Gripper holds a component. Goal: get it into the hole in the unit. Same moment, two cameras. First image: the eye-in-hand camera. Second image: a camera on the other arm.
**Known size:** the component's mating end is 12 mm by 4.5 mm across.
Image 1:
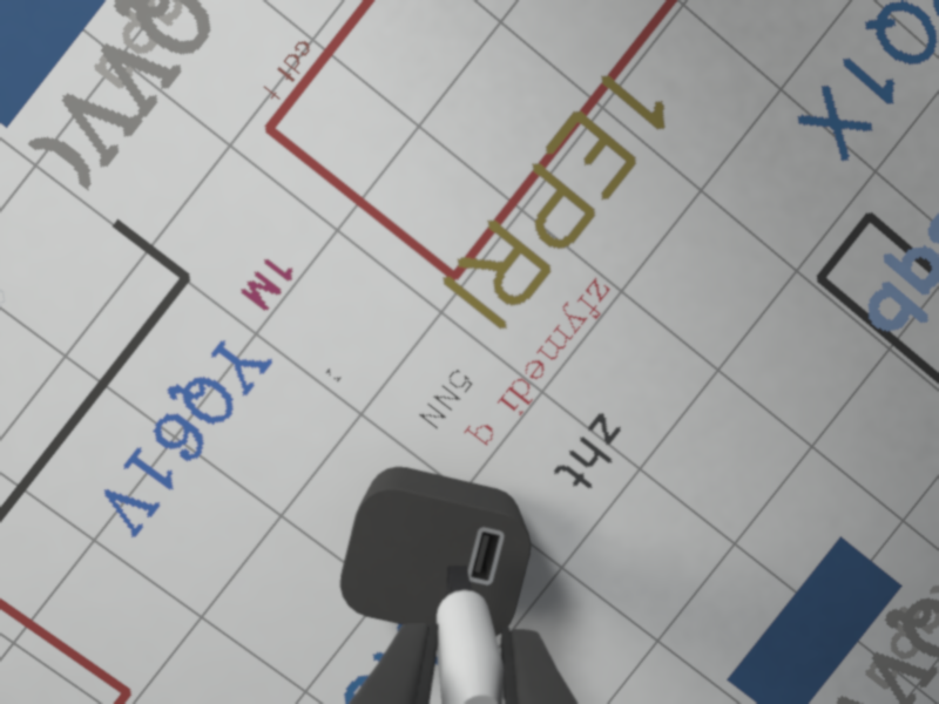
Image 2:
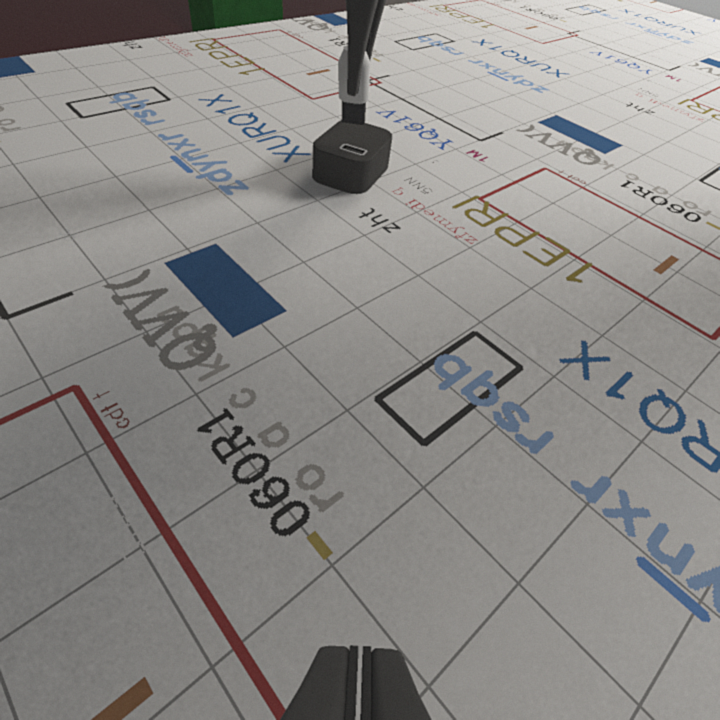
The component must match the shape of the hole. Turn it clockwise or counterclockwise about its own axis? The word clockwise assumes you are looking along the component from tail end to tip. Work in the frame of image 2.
Clockwise
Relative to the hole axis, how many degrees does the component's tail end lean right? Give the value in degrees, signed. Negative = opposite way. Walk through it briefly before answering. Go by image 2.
Tip at (353, 121)
10 mm back along its center line: (353, 102)
If it were straight, that would be at (355, 101)
The difference has a component of 1.4 px left
At about 1.96 px/mm, that's 1.4 / 1.96 = 0.7 mm
Its tail end leans asin(0.7 / 10) = 4° that way, so its tip points right
Answer: -4
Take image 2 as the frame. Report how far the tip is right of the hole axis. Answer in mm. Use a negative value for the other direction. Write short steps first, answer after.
Tip at (353, 121), hole at (353, 149)
Gap along the axis ≈ 11.0 mm
Pushed straight in, it lands at (351, 142)
Its miss has a component of 2.3 px left
Scale that way ≈ 1.86 px/mm
Offset = 2.3 / 1.86 = 1.2 mm
Answer: -1.2
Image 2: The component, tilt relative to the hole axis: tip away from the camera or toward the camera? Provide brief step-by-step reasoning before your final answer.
Tip at (353, 121)
10 mm back along its center line: (353, 102)
If it were straight, that would be at (355, 101)
The difference has a component of 0.6 px toward the camera
At about 0.79 px/mm, that's 0.6 / 0.79 = 0.8 mm
Its tail end leans asin(0.8 / 10) = 5° that way, so its tip points away from the camera
Answer: Away
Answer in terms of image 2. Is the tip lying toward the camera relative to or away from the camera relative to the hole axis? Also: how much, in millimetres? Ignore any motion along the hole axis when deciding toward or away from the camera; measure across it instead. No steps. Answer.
Away, 7.9 mm
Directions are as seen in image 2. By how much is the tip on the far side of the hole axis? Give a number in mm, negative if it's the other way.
7.9
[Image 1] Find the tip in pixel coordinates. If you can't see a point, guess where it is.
(456, 589)
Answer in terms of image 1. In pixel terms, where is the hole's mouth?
(485, 556)
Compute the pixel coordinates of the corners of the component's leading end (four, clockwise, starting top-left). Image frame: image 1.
(447, 565), (466, 564), (464, 613), (445, 614)
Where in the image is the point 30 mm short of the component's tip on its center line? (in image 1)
(474, 698)
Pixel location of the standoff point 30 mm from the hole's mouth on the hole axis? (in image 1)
(497, 631)
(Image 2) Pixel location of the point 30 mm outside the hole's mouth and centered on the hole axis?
(358, 89)
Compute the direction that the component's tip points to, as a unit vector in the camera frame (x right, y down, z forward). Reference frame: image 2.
[-0.02, 0.59, 0.80]
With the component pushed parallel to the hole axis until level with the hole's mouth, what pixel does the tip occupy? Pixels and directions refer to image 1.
(455, 565)
